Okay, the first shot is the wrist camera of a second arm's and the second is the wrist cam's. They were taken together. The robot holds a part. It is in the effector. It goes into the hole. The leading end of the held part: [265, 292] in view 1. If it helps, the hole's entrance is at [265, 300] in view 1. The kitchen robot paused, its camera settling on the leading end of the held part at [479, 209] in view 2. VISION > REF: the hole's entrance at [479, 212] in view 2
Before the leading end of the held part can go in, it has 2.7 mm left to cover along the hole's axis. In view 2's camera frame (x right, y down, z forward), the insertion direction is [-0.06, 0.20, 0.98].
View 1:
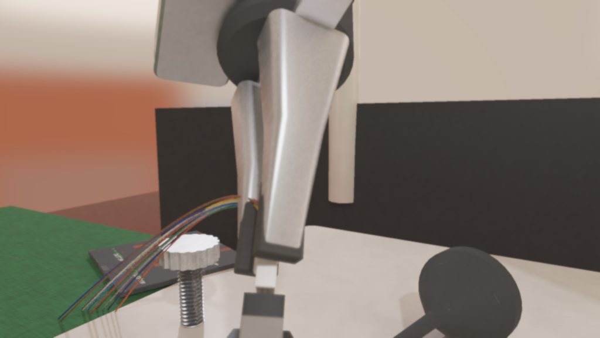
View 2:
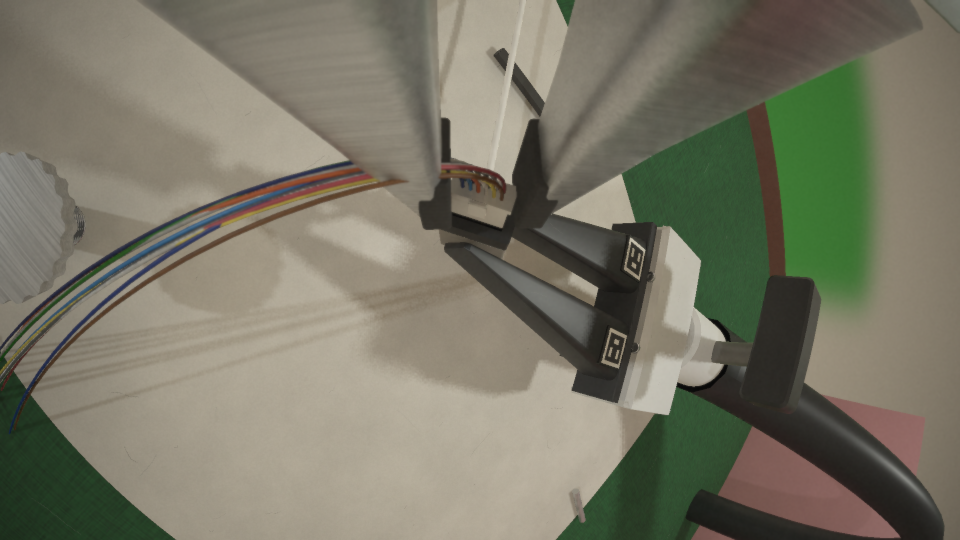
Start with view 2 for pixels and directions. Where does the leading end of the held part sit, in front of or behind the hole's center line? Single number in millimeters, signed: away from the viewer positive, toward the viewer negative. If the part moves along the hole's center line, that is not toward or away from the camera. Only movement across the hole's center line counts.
-0.1
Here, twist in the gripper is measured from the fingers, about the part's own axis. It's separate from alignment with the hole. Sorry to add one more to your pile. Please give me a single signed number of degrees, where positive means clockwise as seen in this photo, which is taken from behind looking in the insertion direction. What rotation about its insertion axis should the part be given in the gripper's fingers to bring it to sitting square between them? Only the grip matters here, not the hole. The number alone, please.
-19.9
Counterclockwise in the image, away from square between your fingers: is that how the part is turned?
No
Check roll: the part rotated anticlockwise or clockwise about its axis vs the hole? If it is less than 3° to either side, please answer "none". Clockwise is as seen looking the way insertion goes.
none
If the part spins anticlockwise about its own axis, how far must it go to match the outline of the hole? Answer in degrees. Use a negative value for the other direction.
0.0
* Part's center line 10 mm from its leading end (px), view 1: [267, 263]
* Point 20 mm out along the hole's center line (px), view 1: [270, 243]
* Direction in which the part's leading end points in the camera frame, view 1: [-0.05, 0.87, -0.50]
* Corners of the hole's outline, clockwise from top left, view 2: [458, 193], [508, 210], [501, 231], [450, 214]
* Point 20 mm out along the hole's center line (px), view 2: [484, 184]
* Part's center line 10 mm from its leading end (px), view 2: [482, 196]
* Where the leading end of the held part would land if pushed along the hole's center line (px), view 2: [479, 212]
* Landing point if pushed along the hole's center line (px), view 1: [264, 300]
